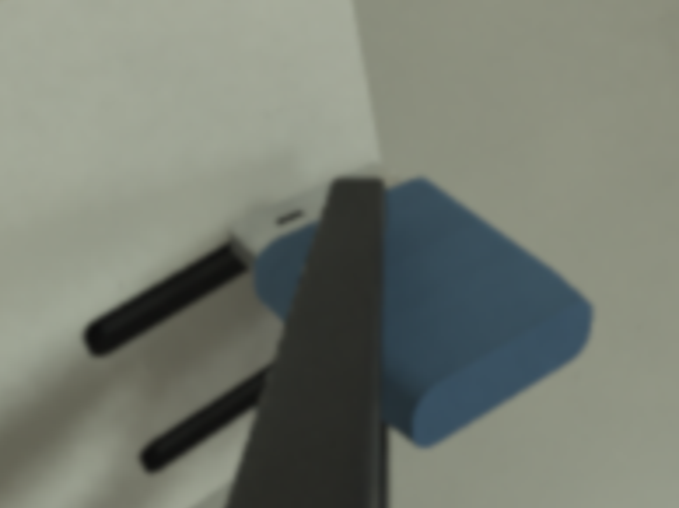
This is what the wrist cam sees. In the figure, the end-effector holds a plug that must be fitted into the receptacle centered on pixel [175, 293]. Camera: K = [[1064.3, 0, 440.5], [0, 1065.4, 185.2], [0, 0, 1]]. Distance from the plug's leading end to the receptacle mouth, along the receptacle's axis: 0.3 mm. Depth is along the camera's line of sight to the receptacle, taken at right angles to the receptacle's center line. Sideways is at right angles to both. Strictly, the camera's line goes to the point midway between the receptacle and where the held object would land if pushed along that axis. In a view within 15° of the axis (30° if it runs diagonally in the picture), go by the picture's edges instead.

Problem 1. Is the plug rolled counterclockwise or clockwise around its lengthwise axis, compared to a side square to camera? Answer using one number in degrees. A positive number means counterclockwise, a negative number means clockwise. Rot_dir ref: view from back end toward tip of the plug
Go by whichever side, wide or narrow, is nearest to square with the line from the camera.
-35.8
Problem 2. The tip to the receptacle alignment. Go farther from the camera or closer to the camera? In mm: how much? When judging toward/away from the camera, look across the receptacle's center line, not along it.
6.2 mm closer
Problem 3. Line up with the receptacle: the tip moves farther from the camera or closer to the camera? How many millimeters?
6.2 mm closer
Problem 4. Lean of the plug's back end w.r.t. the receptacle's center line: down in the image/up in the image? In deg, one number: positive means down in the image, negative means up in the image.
0.9
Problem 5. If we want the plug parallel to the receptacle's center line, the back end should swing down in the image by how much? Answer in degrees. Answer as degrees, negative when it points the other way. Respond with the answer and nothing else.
-0.9
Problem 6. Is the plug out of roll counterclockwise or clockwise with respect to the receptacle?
Clockwise
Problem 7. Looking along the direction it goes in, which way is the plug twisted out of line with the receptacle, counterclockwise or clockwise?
It's twisted 8.4° clockwise out of line.
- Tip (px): (308, 205)
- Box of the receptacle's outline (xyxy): [83, 233, 259, 357]
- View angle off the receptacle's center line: 43.5°
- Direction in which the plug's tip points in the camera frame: [-0.63, -0.45, 0.63]
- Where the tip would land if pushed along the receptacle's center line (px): (307, 204)
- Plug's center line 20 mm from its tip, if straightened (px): (404, 282)
